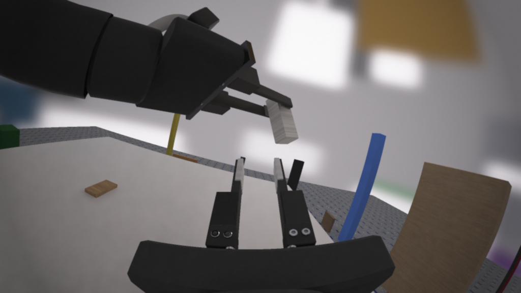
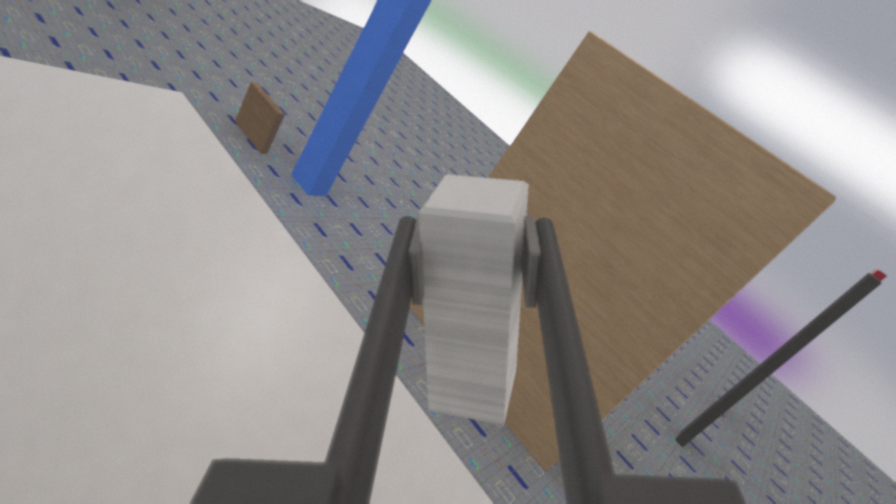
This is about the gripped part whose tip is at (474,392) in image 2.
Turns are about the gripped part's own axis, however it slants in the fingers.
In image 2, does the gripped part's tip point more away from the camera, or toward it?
away
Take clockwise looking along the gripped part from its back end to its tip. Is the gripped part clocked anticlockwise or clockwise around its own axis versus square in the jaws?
clockwise
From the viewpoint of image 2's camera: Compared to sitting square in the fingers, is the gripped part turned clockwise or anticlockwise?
clockwise
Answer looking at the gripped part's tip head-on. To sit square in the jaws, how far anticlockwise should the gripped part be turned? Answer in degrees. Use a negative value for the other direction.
-12
